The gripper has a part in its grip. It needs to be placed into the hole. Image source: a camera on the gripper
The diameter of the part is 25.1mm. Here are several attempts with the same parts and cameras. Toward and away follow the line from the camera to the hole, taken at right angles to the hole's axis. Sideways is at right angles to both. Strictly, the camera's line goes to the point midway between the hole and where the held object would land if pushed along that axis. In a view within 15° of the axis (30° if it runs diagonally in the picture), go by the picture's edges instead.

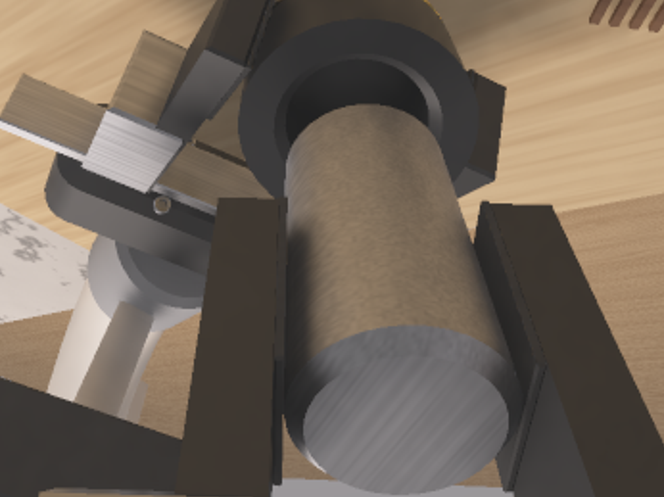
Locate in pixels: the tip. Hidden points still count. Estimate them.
[362, 165]
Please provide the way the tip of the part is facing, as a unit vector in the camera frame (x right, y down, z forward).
[0.01, -0.44, 0.90]

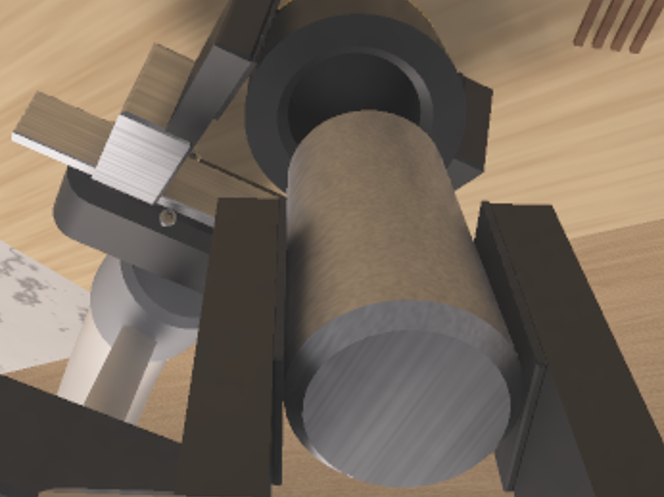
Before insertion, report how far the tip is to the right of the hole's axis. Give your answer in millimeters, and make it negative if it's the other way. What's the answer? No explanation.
0
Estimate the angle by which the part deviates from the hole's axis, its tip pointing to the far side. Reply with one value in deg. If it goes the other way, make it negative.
0
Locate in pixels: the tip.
[364, 175]
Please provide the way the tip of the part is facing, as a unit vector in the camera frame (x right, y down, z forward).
[0.02, -0.36, 0.93]

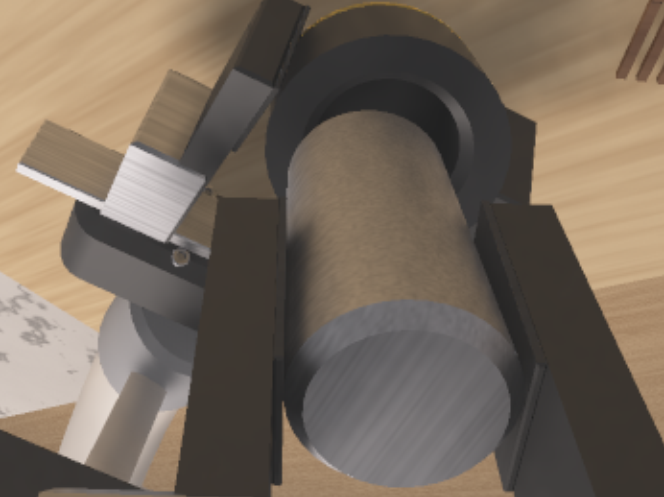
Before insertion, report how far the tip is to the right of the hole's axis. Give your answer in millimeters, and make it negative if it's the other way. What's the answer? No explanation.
-4
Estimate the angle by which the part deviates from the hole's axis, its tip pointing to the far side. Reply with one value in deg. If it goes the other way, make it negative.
-3
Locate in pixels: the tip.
[364, 175]
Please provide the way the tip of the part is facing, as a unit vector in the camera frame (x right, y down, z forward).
[0.02, -0.36, 0.93]

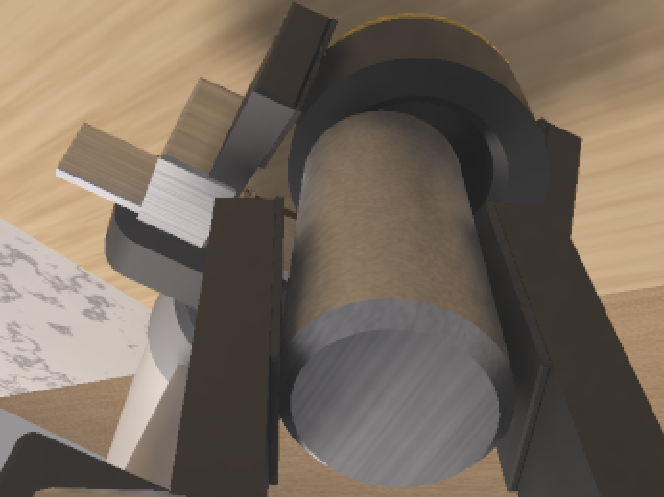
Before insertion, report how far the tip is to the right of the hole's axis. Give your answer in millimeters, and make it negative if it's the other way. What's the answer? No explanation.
-5
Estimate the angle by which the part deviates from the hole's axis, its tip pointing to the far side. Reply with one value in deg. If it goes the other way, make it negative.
0
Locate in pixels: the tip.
[381, 175]
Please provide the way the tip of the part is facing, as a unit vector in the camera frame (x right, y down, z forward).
[0.10, -0.36, 0.93]

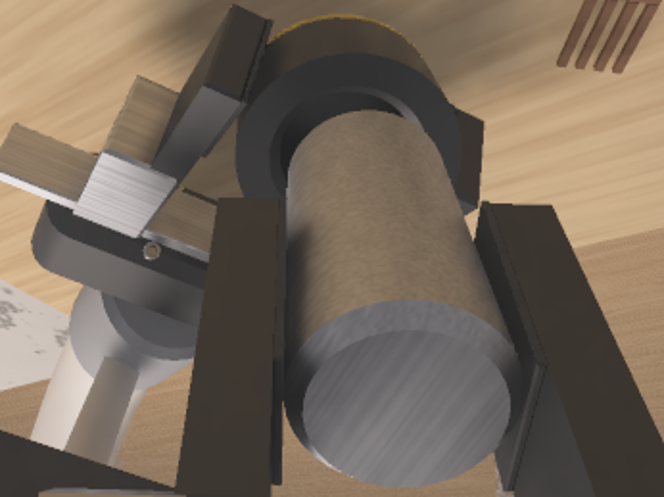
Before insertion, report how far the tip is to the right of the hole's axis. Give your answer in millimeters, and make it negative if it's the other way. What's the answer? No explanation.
2
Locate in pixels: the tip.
[364, 175]
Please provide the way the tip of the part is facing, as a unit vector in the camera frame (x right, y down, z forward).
[0.02, -0.36, 0.93]

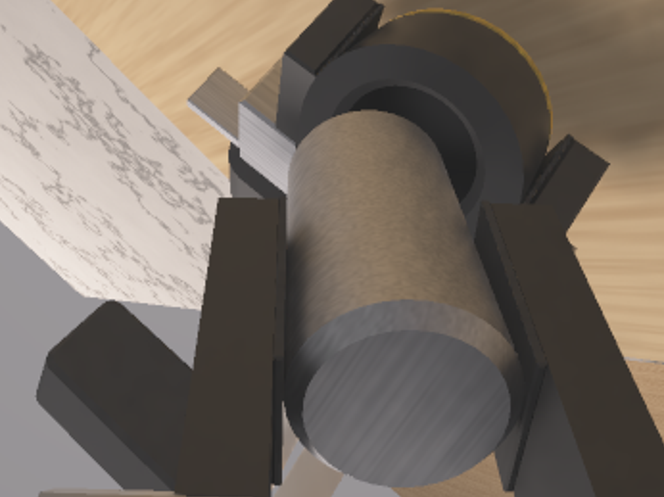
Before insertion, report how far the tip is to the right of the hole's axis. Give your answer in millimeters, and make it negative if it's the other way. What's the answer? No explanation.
-3
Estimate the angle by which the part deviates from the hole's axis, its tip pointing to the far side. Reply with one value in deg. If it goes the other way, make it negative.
17
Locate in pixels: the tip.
[364, 175]
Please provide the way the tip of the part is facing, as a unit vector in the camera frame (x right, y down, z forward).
[0.02, -0.36, 0.93]

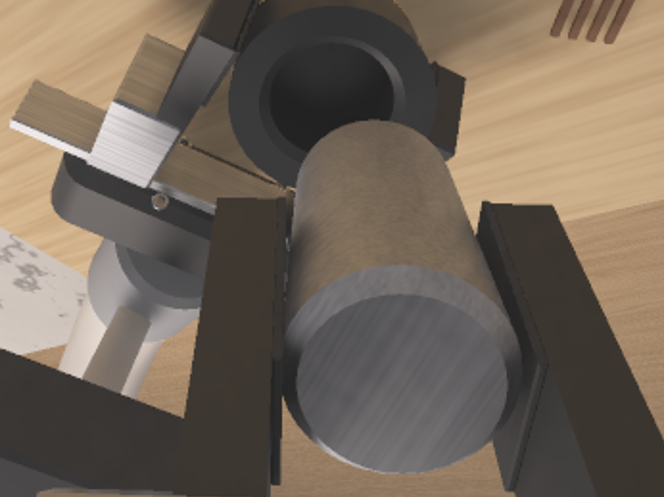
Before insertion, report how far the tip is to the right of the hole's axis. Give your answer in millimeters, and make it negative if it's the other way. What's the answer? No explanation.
5
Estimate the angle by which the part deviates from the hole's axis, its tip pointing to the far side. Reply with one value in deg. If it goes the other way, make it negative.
8
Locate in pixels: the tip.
[372, 188]
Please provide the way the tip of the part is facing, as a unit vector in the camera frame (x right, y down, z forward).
[0.07, -0.25, 0.97]

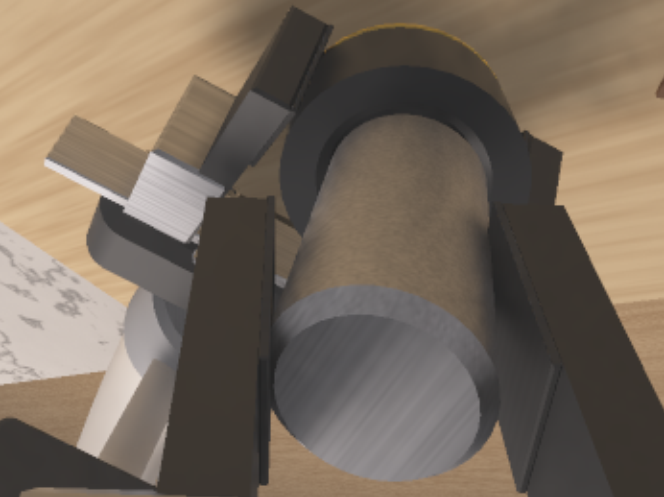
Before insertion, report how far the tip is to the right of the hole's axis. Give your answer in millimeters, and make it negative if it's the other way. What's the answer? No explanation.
1
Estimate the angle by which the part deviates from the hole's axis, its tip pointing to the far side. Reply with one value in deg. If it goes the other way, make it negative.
2
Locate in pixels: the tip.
[406, 180]
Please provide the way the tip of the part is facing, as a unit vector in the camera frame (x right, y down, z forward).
[0.23, -0.32, 0.92]
